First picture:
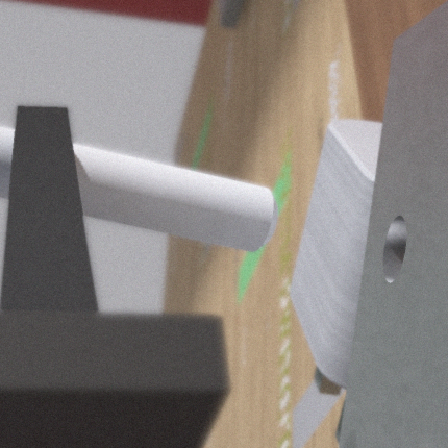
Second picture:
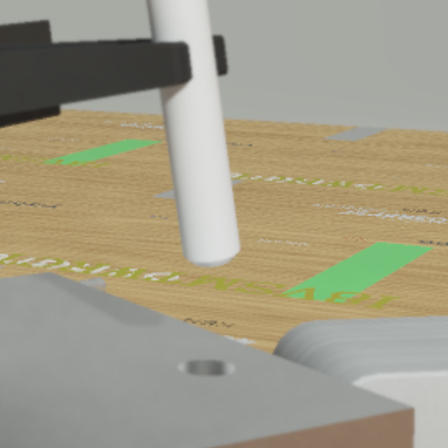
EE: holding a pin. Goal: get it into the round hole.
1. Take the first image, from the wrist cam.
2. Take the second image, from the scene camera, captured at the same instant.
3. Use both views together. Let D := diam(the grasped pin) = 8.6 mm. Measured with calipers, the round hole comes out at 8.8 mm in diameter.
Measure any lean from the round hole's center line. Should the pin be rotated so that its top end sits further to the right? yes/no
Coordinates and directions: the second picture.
yes

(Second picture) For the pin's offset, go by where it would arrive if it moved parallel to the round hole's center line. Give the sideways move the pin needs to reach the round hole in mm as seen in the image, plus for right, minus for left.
-0.7 mm

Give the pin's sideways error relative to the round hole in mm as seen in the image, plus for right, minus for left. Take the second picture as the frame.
+0.7 mm

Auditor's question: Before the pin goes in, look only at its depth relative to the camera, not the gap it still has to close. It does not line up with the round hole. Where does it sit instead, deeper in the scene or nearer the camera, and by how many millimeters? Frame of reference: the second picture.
Nearer the camera, 1.0 mm

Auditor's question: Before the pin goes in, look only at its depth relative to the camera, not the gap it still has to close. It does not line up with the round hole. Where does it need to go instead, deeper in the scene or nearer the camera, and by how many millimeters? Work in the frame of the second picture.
Deeper in the scene, 1.0 mm

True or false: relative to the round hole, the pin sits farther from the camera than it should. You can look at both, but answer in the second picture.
False

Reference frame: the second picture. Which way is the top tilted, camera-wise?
Toward the camera.
